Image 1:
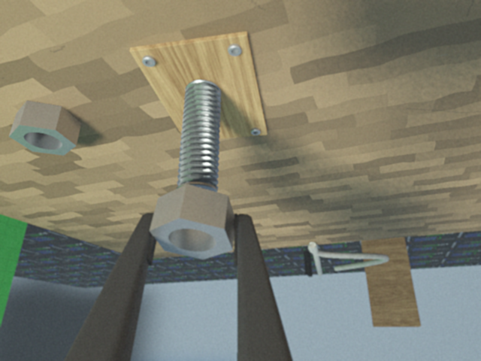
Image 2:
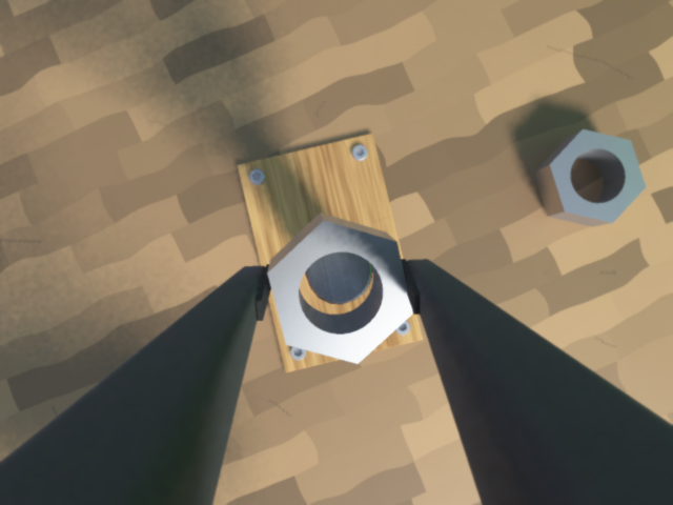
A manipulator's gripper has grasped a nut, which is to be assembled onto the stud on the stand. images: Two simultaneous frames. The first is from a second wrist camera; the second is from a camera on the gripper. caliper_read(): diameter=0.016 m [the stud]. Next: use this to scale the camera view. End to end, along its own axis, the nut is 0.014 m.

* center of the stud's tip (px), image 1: (197, 192)
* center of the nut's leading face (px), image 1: (198, 207)
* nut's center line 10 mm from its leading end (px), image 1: (193, 231)
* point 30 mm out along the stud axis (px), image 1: (192, 273)
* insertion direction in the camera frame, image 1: [0.00, -0.91, 0.41]
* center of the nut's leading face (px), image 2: (335, 277)
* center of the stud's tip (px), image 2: (338, 270)
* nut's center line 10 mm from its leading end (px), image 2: (339, 289)
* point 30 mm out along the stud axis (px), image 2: (339, 268)
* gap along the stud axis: 6.6 mm
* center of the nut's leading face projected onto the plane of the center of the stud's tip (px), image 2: (335, 277)
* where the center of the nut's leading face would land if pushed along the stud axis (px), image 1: (198, 190)

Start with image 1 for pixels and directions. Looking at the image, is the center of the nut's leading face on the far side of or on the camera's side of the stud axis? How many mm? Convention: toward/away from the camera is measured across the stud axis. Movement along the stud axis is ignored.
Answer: camera's side, 1.7 mm

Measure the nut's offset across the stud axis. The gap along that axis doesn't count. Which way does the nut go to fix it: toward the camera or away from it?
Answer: Away from the camera, 1.7 mm.

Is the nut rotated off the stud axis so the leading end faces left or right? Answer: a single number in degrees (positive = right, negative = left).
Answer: 6

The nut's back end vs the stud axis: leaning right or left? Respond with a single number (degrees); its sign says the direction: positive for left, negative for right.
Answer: 6

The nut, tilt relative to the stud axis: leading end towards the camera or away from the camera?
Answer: away

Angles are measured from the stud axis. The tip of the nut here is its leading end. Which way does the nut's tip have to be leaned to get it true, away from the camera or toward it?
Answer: Toward
